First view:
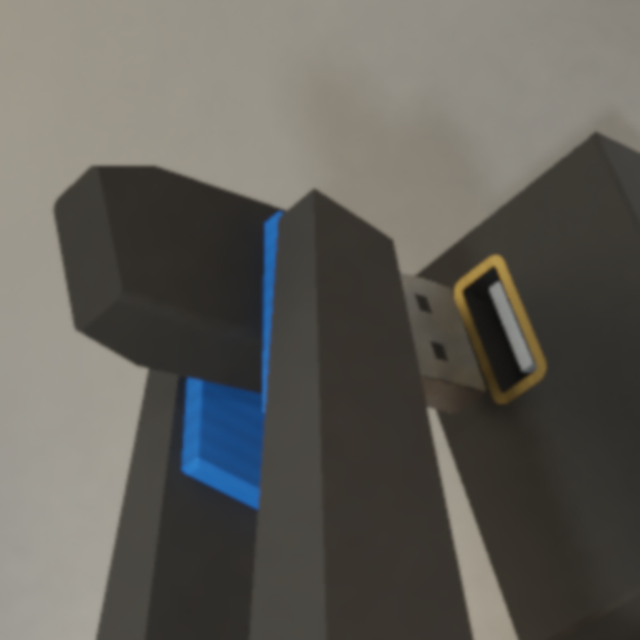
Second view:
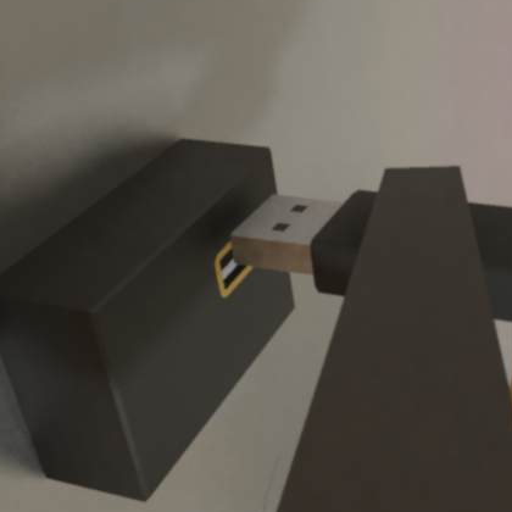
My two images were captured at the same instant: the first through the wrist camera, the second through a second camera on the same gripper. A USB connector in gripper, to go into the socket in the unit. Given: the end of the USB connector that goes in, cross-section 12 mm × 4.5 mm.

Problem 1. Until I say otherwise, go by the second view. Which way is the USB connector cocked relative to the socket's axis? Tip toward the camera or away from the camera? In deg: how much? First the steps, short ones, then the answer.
Tip at (253, 227)
30 mm back along its center line: (469, 256)
If it were straight, that would be at (469, 256)
The difference has a component of 0.0 px away from the camera
At about 1.95 px/mm, that's 0.0 / 1.95 = 0.0 mm
Its tail end leans asin(0.0 / 30) = 0° that way
Answer: 0 degrees
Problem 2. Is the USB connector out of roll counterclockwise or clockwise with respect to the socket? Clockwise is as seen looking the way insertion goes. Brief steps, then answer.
Across its tip, its midline runs from (251, 212) to (255, 242)
Matched to the socket, that would run from (251, 213) to (256, 242)
So it's rolled about 2° clockwise
Answer: Clockwise
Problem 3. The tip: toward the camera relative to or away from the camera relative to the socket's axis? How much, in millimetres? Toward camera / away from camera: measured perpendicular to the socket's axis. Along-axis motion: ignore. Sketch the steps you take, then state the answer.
The second view: tip at (253, 227), socket at (244, 251)
The first view: tip at (453, 350), socket at (498, 328)
Let g be the gap along the axis, d the offset away from the second view's camera, and s the offset downward in the second view
s ≈ -3.4 mm
In the second view it looks 0.7 mm out along the axis: 0.88 g + 0.48 d + 0.01 s = 0.7
In the first view it looks 3.3 mm across the axis (down is positive): -0.98 d - 0.2 s = 3.3
Solving: g = 2.3 mm, d = -2.7 mm
Answer: Toward, 2.7 mm
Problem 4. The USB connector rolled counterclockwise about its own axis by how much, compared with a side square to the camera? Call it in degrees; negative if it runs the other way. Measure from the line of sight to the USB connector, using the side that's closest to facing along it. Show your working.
Across its tip, its midline runs from (251, 212) to (255, 242)
Square to the camera, that would run from (255, 211) to (251, 244)
So it's rolled about 32° counterclockwise
Answer: 32
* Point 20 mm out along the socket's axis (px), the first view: (356, 285)
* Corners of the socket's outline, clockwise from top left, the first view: (461, 290), (495, 263), (538, 369), (502, 395)
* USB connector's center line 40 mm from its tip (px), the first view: (128, 258)
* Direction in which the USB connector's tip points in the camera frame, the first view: [0.72, 0.23, 0.65]
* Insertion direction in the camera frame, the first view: [0.72, 0.23, 0.65]
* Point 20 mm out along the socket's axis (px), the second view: (380, 271)
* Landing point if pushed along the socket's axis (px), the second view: (238, 225)
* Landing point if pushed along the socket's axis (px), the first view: (467, 354)
